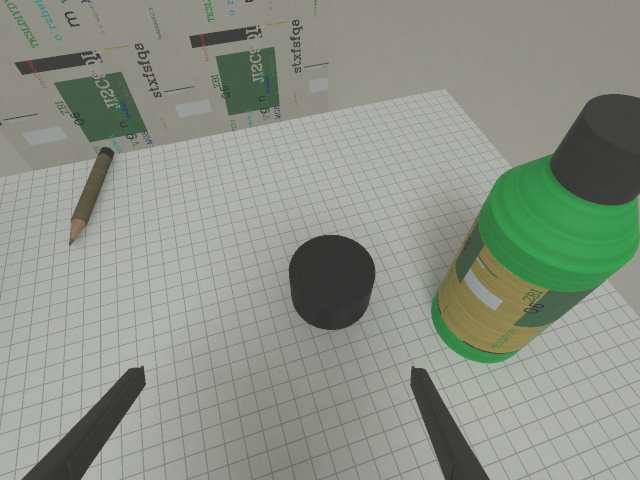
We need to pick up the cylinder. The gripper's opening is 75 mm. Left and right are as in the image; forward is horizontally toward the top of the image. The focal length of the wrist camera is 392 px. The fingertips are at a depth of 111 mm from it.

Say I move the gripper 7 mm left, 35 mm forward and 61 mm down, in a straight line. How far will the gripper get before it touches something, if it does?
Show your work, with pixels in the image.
Path of the gripper's tip: (278, 375) to (279, 336)
Height above the table: 97 mm to 36 mm
Nothing is in the way.
Answer: All the way
